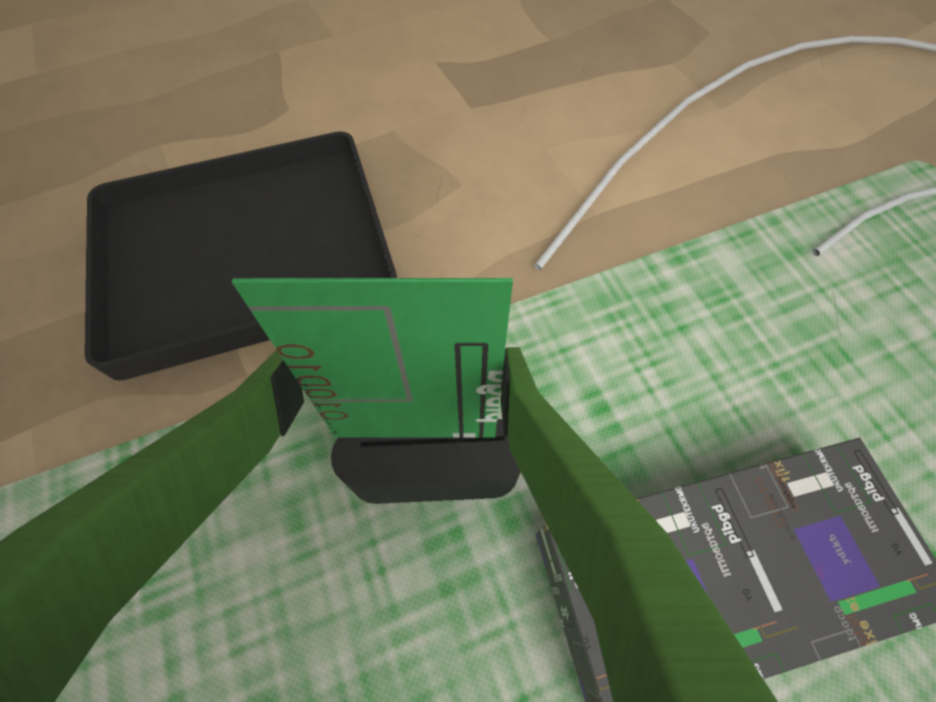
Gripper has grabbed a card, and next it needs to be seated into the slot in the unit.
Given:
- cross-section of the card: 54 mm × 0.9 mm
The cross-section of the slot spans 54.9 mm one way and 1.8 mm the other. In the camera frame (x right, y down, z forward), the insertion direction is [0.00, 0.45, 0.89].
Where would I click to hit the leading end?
[414, 436]
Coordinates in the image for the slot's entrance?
[432, 440]
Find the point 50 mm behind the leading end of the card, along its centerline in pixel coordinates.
[396, 366]
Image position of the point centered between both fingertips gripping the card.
[400, 375]
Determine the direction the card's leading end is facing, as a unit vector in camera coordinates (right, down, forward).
[0.00, 0.50, 0.86]
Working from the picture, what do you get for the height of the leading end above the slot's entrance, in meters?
0.023 m
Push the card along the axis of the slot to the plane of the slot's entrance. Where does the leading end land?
[420, 453]
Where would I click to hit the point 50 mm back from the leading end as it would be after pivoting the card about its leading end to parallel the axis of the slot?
[396, 377]
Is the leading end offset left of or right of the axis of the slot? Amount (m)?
left, 0.006 m
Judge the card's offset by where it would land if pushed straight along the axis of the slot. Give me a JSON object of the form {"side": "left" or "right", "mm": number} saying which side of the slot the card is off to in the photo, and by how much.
{"side": "left", "mm": 6}
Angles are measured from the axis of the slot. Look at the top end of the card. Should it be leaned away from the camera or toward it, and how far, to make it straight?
Toward the camera, 3 degrees
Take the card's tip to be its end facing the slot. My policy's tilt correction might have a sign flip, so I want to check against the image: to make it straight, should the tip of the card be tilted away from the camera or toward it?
The tip should be tilted away from the camera.
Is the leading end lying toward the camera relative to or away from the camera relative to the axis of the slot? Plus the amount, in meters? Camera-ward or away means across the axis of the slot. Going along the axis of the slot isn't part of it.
toward, 0.004 m
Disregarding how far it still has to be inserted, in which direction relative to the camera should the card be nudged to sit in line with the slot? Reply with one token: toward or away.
away
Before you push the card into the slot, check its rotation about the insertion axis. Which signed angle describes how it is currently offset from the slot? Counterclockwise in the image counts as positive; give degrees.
-3°
